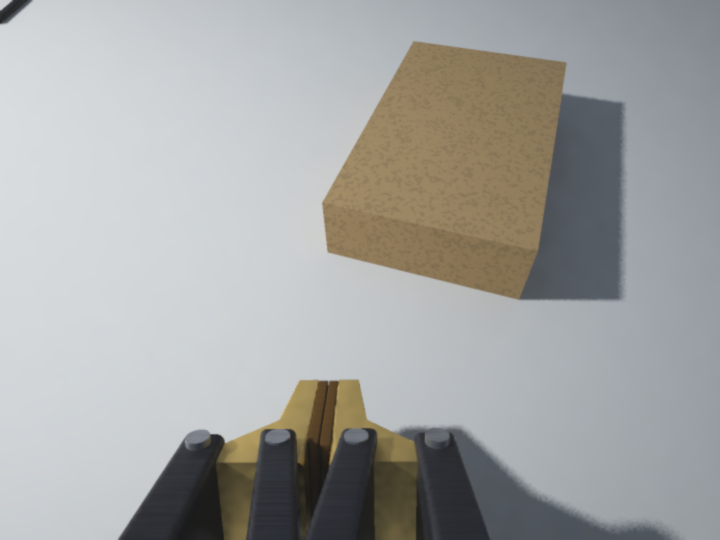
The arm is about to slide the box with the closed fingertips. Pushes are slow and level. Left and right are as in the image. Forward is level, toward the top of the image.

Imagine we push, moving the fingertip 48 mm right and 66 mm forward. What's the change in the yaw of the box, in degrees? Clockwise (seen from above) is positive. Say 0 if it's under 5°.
-11

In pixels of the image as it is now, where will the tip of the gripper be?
(481, 222)

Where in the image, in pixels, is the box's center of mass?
(457, 149)

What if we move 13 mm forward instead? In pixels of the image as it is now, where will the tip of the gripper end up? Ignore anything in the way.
(332, 367)

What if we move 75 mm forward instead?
(338, 206)

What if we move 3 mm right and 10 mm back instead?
(342, 454)

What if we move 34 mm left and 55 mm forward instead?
(232, 250)
